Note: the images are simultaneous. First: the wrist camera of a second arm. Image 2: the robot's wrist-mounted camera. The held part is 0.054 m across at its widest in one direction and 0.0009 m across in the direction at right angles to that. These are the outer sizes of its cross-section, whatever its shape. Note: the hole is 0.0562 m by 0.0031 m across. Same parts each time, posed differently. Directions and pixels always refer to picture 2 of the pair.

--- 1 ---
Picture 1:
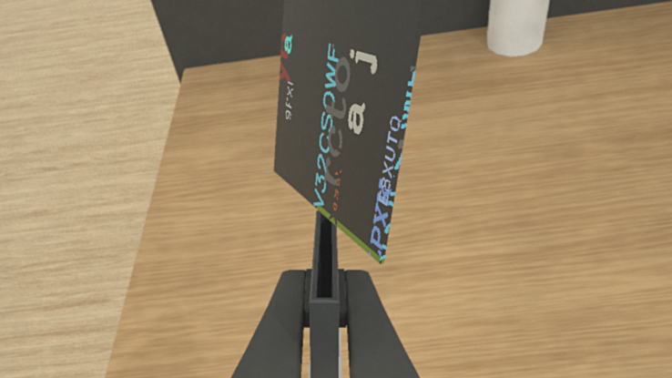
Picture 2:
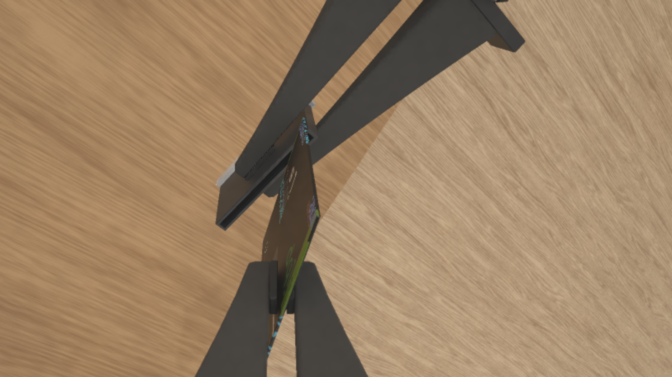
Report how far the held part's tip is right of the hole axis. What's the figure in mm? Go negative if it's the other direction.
7
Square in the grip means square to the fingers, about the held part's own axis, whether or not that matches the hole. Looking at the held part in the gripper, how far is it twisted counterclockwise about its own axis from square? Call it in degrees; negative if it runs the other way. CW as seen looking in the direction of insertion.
-17
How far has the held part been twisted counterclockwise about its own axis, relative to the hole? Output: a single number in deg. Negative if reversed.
25
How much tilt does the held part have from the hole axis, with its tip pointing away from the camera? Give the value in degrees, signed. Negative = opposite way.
6
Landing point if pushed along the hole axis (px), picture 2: [281, 170]
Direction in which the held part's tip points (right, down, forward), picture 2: [-0.01, -0.47, 0.88]

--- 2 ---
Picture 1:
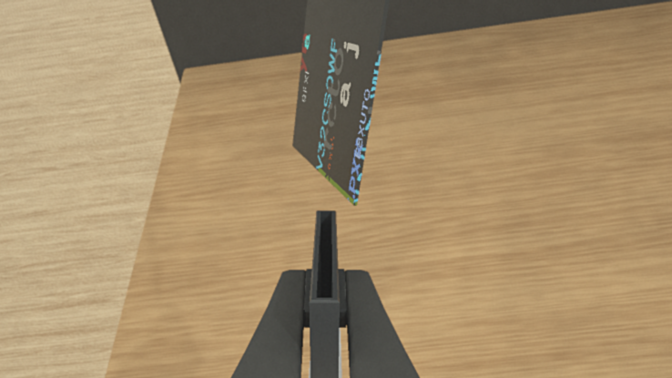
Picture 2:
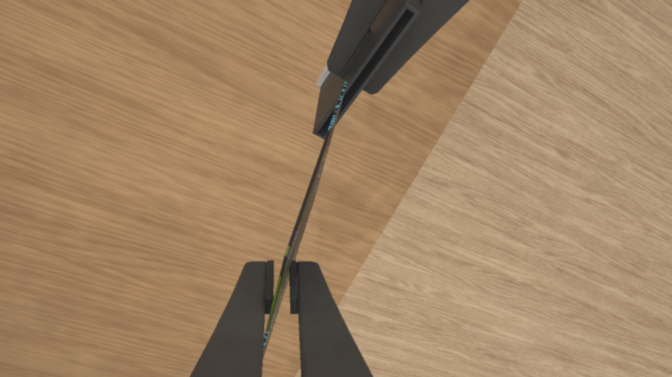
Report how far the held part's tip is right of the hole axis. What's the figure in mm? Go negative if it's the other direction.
-9
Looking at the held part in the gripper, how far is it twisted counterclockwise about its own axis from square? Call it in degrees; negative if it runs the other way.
-10
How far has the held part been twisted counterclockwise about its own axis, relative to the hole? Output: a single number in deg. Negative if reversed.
18
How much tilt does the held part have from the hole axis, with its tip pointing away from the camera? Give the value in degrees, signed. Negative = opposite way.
5
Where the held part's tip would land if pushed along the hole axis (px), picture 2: [330, 128]
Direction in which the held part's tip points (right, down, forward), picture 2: [0.23, -0.66, 0.72]

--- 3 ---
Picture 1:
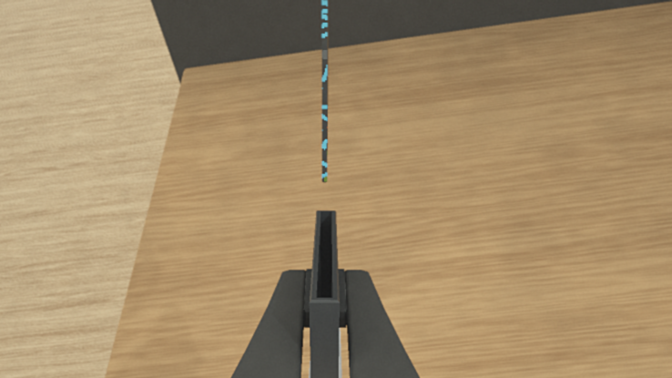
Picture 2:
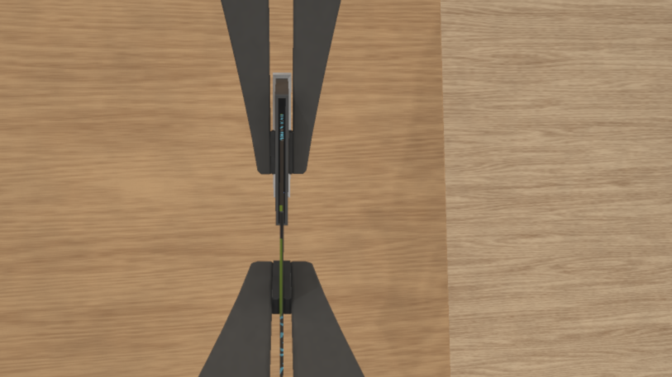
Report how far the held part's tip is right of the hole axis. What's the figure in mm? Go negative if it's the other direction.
0
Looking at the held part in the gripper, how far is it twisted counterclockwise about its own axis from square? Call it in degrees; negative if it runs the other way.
0
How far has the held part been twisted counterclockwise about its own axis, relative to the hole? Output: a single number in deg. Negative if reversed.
0
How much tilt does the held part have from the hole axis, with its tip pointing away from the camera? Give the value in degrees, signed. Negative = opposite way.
0
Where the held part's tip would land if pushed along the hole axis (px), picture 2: [281, 164]
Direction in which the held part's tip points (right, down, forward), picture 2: [-0.01, -0.47, 0.88]
